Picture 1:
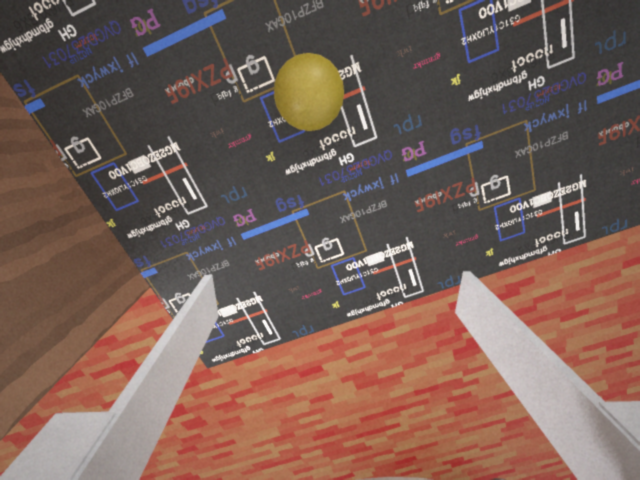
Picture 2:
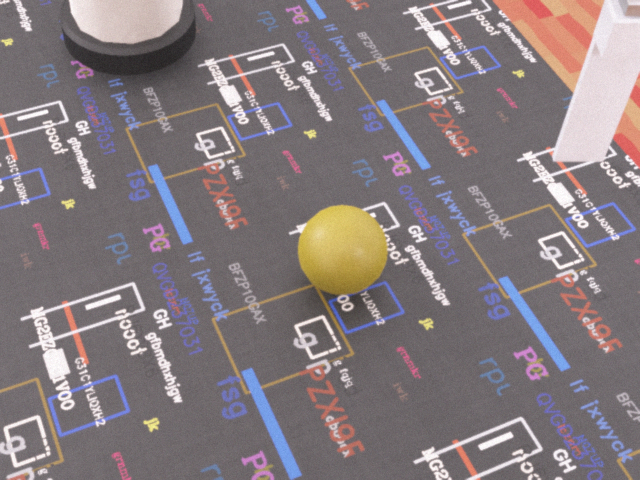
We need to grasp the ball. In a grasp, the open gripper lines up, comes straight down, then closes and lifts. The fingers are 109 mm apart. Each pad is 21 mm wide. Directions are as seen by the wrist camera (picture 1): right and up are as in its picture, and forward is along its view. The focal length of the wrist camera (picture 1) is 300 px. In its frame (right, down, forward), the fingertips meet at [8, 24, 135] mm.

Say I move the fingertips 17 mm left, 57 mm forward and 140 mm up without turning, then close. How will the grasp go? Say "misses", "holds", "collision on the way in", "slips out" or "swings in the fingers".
slips out

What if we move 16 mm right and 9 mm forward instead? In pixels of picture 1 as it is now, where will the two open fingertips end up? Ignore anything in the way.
[255, 291] and [481, 288]

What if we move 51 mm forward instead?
[244, 279] and [420, 277]
